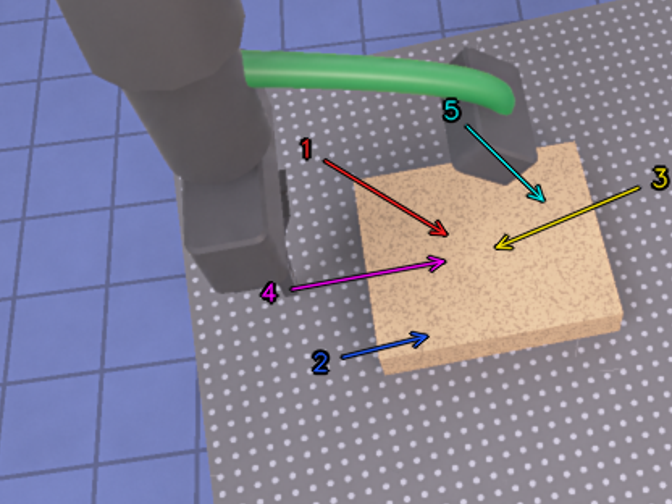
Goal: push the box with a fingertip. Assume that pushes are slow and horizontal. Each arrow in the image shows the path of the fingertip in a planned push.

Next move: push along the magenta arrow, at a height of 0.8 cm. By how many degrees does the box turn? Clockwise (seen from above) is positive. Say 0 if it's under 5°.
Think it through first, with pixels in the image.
The push goes from (291, 289) to (443, 261).
In the image, it goes mostly right.
The center of mass is at (483, 253).
The push's line passes through the center of mass.
Pushing right, through the center of mass, slides it with almost no turn.
Answer: 0
